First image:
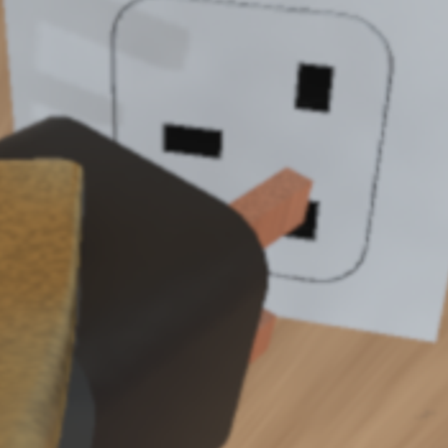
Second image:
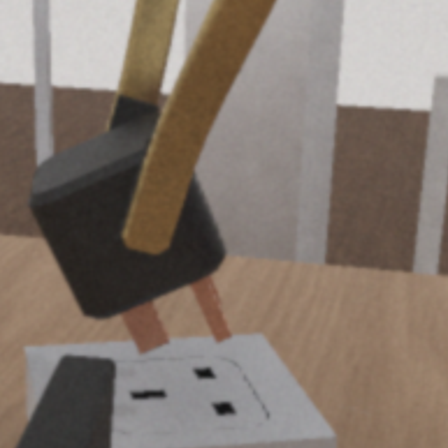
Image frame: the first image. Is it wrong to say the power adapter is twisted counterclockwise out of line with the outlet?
Yes
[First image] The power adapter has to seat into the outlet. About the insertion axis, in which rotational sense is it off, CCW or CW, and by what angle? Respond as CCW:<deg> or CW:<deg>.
CW:8
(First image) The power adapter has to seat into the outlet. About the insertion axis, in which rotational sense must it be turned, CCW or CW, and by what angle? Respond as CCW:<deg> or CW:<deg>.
CCW:8
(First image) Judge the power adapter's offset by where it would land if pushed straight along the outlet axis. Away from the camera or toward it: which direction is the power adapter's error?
Away from the camera.
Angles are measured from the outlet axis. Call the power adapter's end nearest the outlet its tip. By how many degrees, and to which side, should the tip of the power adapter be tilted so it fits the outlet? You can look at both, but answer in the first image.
24° to the left
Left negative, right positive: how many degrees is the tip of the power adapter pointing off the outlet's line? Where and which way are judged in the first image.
24°
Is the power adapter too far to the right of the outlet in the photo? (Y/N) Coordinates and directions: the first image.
Y
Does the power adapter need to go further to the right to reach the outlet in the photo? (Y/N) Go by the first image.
N
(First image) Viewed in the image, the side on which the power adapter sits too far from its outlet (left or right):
Right
